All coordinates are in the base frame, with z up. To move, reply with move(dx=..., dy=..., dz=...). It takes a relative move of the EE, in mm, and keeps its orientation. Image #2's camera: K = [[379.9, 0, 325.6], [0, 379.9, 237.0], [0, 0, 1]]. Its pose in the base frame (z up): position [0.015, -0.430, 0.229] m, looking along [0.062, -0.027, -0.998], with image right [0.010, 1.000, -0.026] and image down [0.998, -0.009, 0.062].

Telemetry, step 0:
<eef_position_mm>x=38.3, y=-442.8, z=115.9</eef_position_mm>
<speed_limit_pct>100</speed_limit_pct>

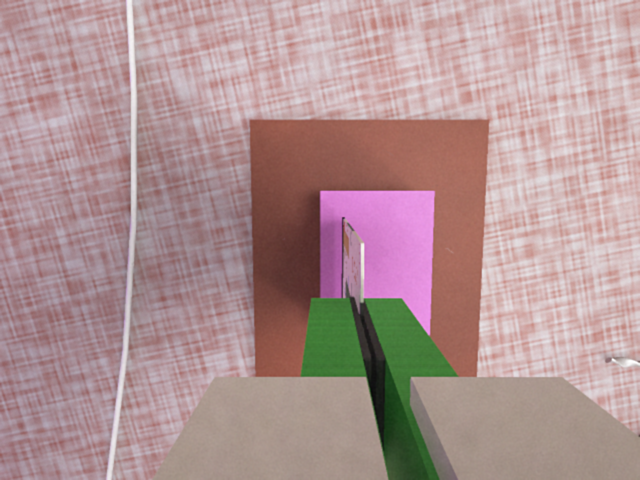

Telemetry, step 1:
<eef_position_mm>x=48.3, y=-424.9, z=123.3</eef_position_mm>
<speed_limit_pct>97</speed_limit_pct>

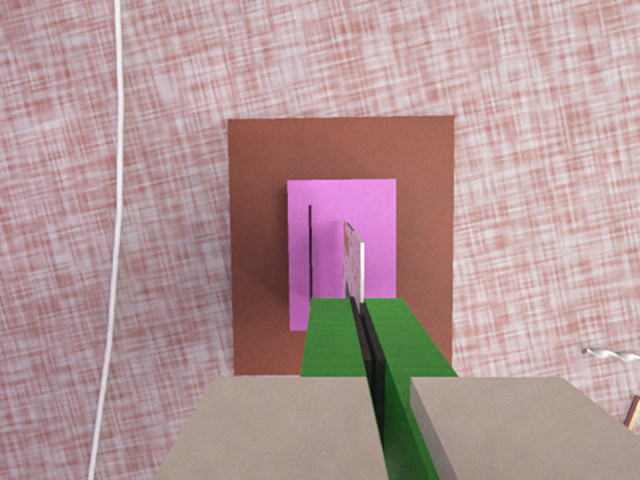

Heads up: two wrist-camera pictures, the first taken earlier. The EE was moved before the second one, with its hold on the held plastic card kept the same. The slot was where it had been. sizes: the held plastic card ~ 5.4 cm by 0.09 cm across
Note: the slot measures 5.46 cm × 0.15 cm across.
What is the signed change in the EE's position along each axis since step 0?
x=10.0, y=17.9, z=7.4
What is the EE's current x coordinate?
48.3
